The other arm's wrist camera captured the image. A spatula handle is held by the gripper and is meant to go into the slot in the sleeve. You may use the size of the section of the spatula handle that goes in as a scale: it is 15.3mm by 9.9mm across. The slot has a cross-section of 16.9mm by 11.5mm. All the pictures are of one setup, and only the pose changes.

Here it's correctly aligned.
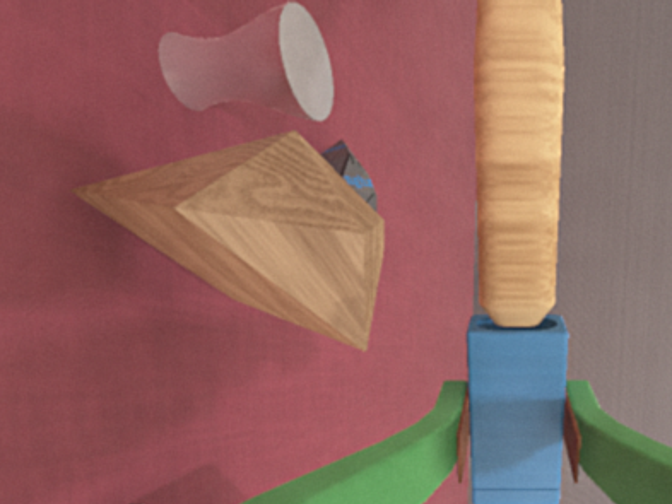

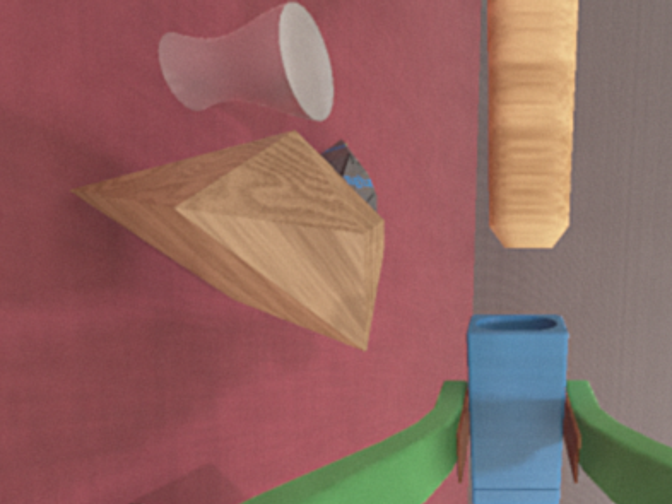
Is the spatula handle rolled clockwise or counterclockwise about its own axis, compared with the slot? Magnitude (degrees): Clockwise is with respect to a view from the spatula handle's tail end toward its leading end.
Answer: 0°

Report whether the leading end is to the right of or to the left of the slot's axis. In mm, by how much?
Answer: 2 mm right

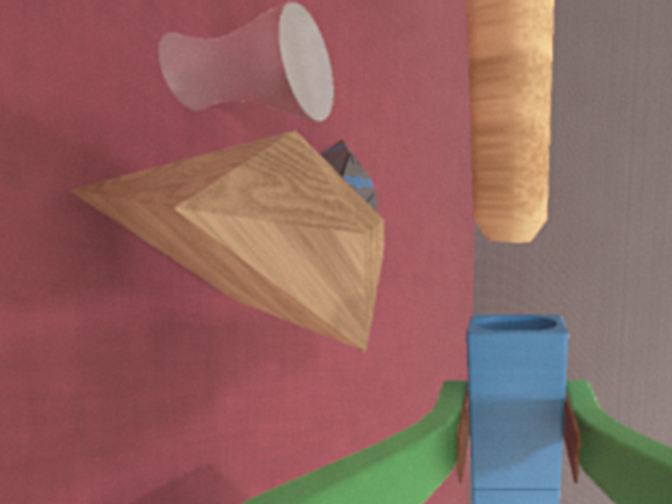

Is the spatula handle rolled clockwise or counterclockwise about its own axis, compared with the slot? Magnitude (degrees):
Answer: 35° clockwise

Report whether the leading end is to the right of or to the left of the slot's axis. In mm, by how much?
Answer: 2 mm left

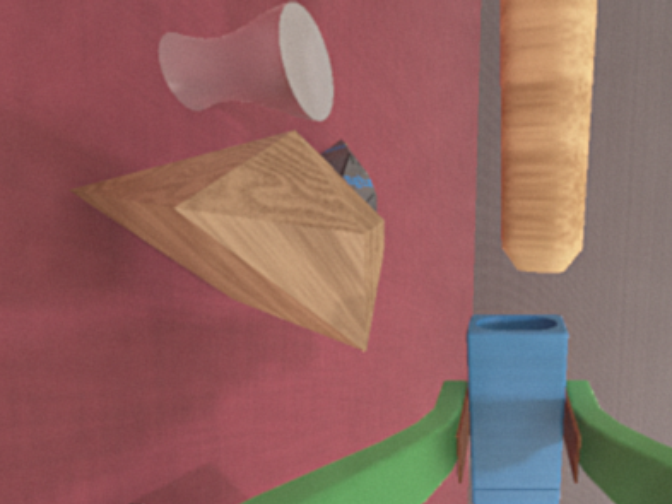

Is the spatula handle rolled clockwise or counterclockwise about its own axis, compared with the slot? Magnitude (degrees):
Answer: 24° clockwise

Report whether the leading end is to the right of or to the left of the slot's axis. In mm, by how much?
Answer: 5 mm right

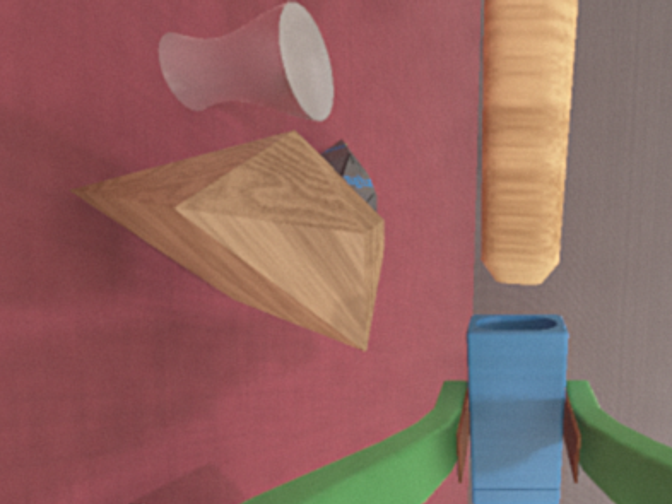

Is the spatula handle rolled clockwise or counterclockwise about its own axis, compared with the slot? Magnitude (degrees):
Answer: 8° clockwise

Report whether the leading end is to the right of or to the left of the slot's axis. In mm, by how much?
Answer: 0 mm

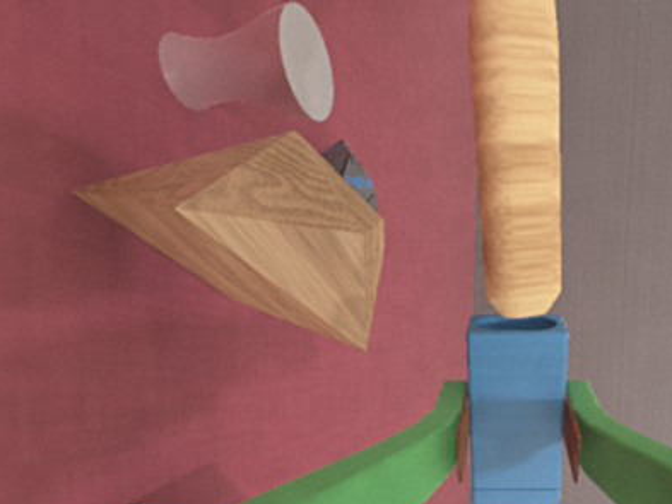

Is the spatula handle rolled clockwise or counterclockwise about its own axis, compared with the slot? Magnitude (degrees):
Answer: 26° counterclockwise

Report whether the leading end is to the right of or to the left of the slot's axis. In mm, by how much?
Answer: 2 mm right

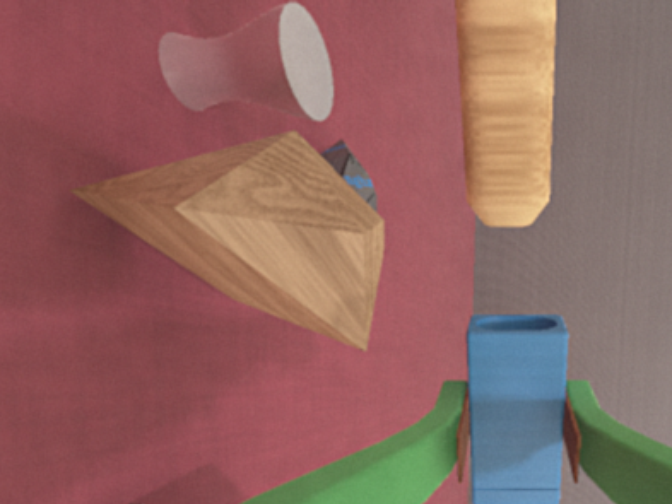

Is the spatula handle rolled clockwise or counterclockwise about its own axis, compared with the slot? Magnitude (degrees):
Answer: 0°

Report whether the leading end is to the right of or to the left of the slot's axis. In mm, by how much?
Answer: 2 mm left

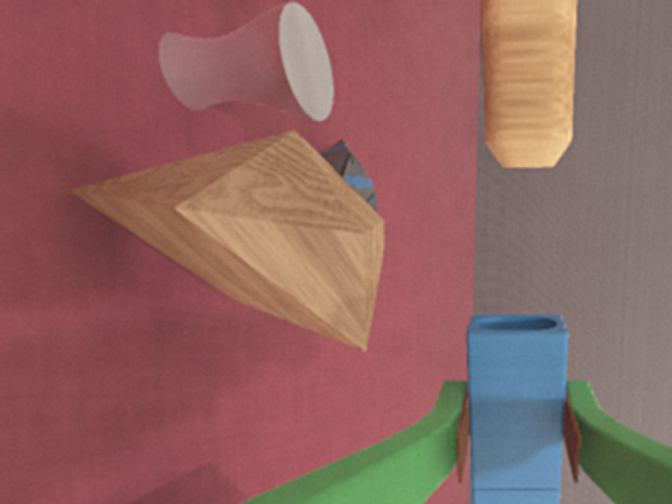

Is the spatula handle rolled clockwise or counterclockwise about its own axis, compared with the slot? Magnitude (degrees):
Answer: 5° clockwise

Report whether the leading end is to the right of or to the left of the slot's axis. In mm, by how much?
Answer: 2 mm right
